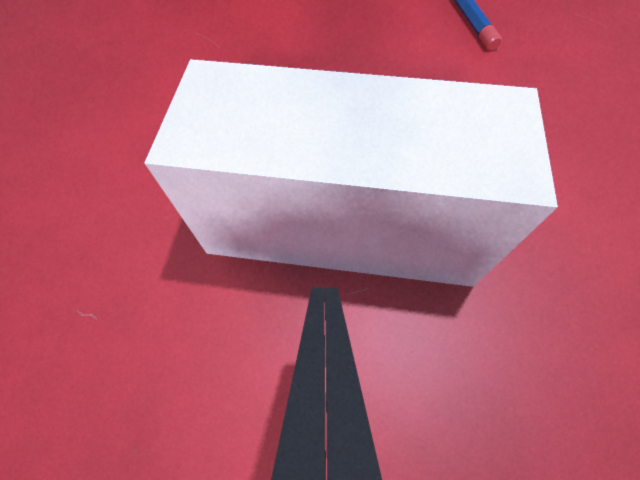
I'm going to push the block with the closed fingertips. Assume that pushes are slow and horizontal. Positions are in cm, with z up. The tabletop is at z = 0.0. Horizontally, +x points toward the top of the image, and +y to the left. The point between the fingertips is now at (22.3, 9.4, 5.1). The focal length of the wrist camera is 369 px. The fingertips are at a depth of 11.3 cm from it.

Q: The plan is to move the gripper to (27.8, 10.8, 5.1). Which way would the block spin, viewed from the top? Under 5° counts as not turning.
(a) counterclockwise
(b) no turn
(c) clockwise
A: c

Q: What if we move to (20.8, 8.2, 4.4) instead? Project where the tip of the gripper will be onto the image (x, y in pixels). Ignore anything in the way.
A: (366, 363)

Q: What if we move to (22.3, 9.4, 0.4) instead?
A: (325, 340)
